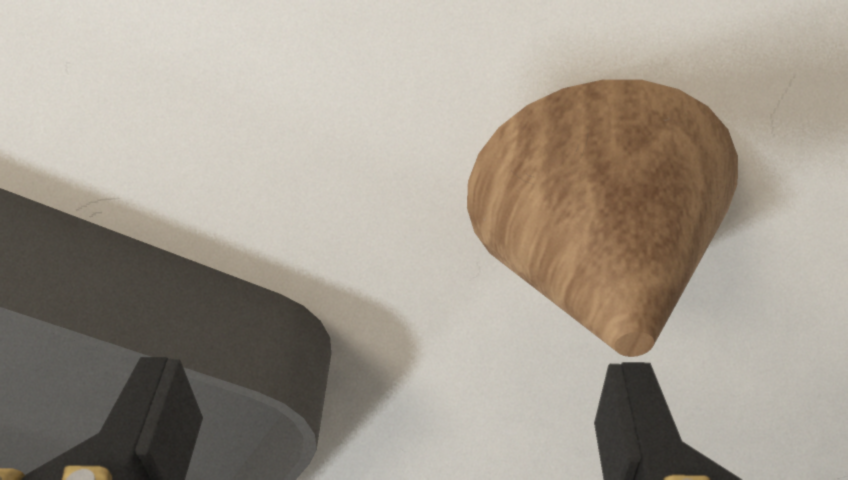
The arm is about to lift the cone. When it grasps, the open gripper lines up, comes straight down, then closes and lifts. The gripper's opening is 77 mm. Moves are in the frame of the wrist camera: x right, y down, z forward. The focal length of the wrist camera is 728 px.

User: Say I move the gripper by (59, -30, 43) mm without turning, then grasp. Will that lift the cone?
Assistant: No

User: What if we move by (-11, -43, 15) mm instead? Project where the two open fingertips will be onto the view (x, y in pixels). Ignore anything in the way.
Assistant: (163, 171) and (530, 171)

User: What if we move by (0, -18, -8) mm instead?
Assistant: (179, 296) and (611, 299)

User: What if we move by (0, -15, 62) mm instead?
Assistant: (264, 287) and (545, 289)
